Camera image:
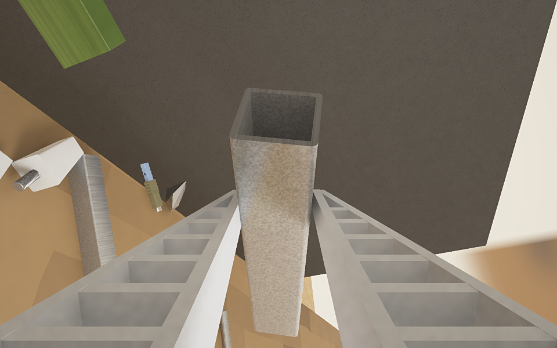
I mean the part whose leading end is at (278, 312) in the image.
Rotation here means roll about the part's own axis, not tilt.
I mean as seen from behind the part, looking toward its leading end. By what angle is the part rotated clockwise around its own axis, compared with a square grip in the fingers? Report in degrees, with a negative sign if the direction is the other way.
8.0
